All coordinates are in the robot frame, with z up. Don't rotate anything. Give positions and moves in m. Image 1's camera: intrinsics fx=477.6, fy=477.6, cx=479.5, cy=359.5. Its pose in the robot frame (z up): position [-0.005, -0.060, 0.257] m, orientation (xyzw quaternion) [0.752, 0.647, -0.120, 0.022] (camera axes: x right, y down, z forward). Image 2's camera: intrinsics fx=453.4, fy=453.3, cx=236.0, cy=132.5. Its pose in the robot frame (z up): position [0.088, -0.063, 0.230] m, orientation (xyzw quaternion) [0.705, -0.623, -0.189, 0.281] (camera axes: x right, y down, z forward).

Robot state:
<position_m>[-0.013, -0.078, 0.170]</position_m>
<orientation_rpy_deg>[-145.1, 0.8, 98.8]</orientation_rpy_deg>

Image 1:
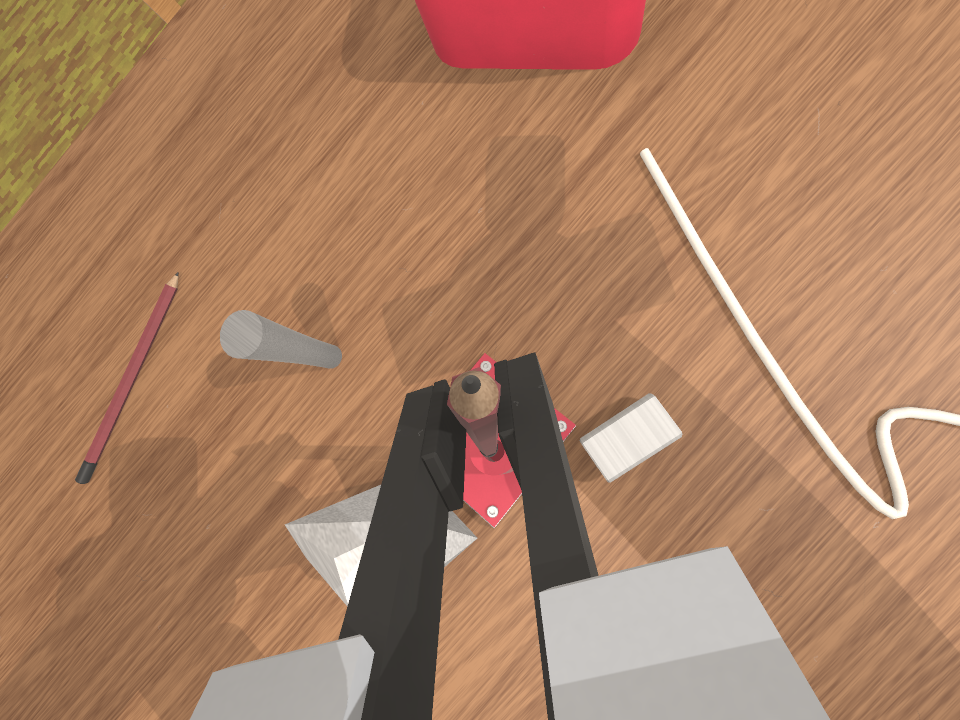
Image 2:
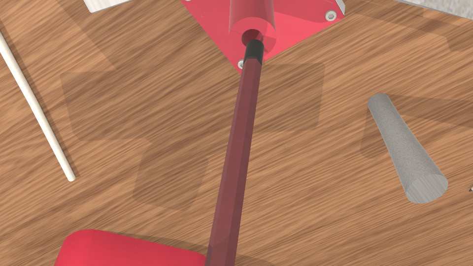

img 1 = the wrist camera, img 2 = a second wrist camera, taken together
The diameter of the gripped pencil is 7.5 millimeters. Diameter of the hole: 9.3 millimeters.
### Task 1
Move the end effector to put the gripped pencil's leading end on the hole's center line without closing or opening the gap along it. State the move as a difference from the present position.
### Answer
[0.001, 0.001, 0.000]
